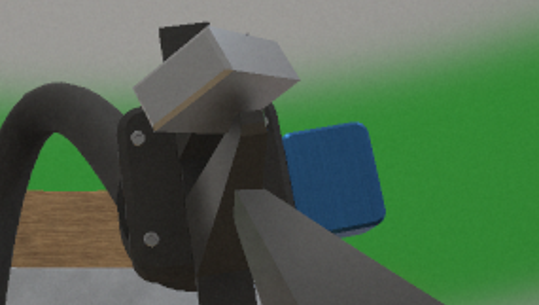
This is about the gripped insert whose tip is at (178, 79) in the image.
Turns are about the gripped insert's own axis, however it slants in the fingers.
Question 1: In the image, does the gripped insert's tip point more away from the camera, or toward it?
toward

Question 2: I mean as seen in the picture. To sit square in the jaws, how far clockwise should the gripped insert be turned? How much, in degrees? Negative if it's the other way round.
17

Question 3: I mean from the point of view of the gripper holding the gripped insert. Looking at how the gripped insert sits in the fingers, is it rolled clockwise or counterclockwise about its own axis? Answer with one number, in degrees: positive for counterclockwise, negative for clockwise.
-17

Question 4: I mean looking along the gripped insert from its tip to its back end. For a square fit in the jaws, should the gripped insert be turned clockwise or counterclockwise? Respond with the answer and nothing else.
clockwise

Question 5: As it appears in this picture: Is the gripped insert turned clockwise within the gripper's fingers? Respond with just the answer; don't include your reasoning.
no
